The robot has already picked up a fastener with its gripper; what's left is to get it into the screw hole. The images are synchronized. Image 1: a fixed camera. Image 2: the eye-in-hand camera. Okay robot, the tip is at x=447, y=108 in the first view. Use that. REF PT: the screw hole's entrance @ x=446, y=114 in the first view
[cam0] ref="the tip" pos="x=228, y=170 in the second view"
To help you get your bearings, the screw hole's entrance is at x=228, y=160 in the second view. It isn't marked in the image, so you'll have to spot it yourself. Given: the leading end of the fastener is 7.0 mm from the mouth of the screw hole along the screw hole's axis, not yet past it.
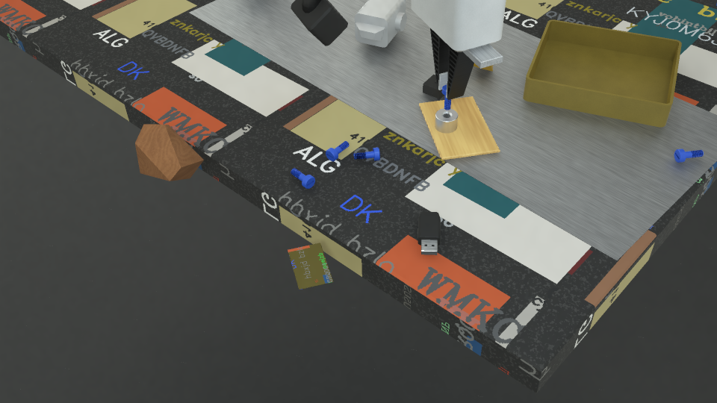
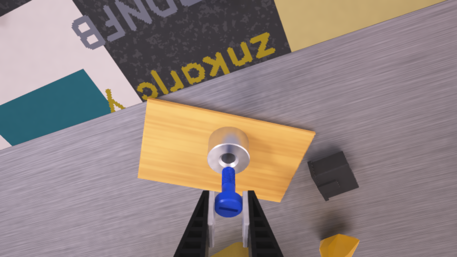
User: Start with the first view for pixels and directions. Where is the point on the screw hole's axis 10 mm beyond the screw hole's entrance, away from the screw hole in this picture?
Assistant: x=447, y=105

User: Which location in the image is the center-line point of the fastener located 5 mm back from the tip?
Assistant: x=447, y=103

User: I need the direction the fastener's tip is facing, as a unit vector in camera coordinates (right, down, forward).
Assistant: [0.02, 0.73, 0.69]

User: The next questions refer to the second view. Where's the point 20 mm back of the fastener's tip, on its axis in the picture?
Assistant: x=228, y=205

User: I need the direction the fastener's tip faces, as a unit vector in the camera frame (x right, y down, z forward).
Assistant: [0.00, -0.60, 0.80]

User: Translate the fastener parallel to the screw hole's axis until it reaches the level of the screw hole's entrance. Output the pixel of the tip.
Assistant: x=228, y=160

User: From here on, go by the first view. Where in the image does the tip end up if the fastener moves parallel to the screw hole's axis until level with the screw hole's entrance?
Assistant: x=446, y=114
